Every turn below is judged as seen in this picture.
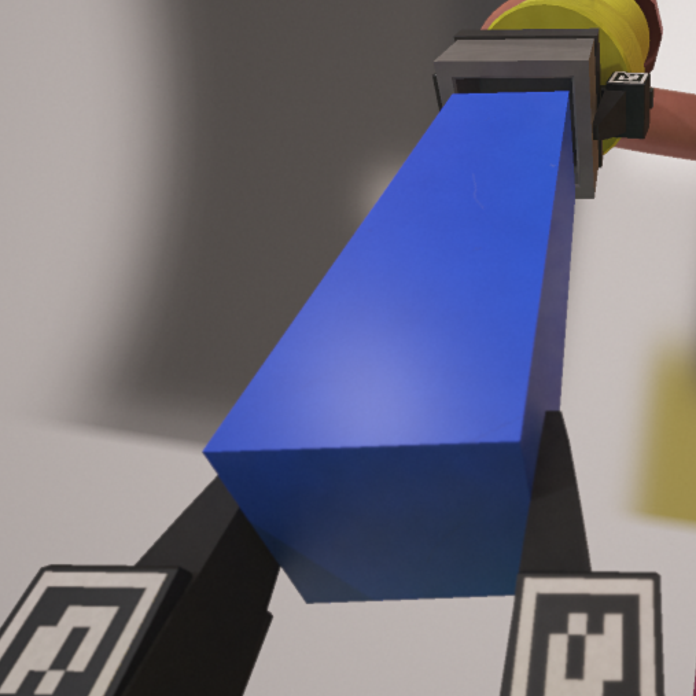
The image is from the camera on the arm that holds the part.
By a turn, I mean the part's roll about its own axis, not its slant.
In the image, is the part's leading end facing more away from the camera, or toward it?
Away

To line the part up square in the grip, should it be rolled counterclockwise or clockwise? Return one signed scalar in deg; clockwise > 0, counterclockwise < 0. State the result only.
0
